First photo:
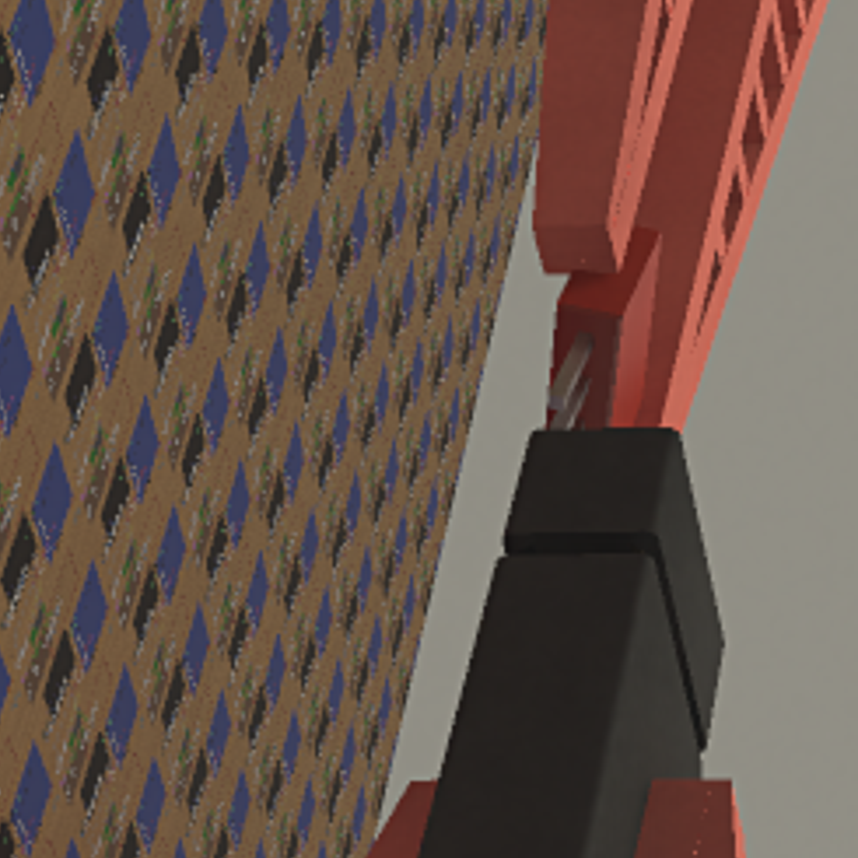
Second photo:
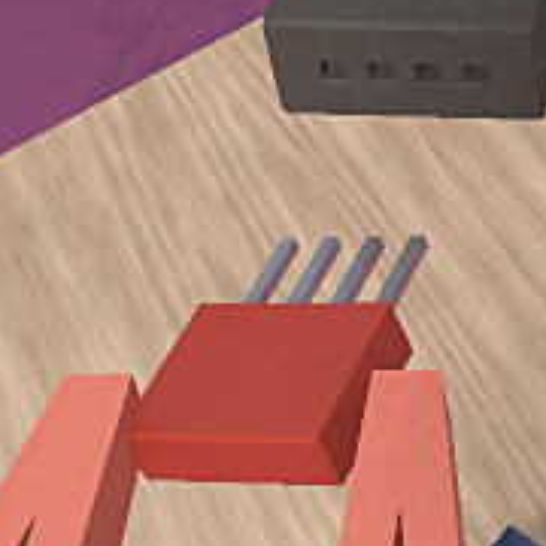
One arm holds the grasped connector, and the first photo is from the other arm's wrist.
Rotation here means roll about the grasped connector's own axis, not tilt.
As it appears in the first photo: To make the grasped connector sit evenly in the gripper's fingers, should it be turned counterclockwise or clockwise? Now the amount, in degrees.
13 degrees counterclockwise
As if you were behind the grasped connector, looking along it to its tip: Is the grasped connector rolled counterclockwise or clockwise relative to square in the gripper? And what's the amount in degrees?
13 degrees counterclockwise
